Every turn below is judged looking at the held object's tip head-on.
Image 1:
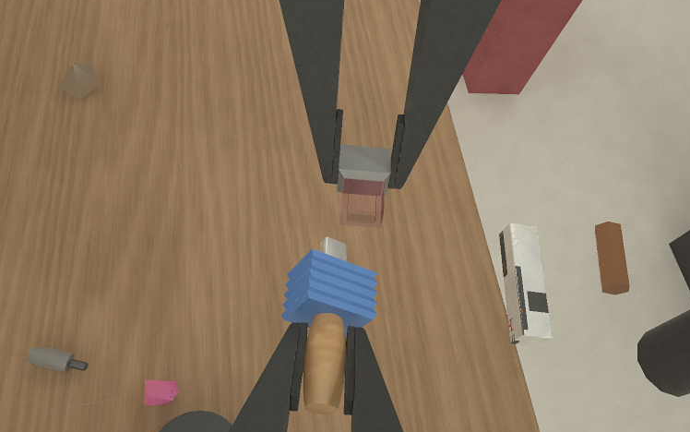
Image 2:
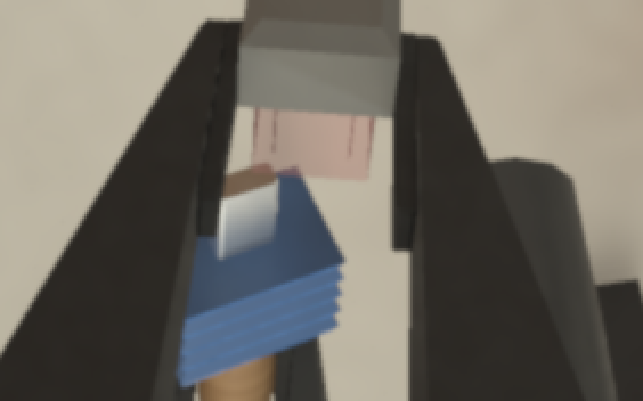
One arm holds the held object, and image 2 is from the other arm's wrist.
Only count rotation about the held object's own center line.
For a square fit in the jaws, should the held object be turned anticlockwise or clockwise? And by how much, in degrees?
27° clockwise
